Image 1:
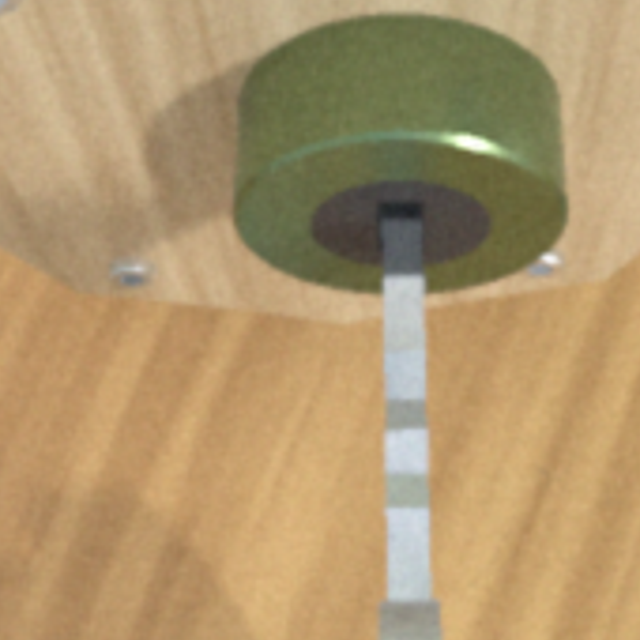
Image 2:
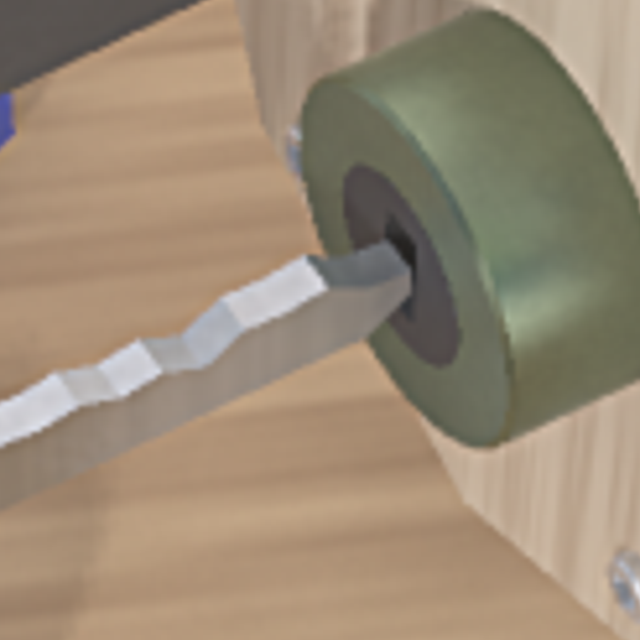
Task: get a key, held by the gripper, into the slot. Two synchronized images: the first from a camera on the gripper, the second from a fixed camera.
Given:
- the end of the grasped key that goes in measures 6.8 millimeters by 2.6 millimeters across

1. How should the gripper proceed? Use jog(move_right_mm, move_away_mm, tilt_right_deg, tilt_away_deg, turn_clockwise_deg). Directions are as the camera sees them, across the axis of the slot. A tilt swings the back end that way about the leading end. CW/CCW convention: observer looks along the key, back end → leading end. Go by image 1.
jog(-0.1, 0.1, -1, 0, 0)
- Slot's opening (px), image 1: (400, 226)
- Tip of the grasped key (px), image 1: (401, 227)
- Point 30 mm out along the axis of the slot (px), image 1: (404, 638)
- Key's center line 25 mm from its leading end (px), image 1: (408, 565)
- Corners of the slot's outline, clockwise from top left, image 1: (375, 200), (424, 200), (423, 250), (379, 251)
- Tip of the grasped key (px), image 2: (399, 266)
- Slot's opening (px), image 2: (400, 266)
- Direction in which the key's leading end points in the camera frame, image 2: [0.88, -0.40, 0.25]
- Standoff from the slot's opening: 0.2 mm
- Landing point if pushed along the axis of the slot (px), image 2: (401, 265)
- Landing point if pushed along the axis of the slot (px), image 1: (401, 225)
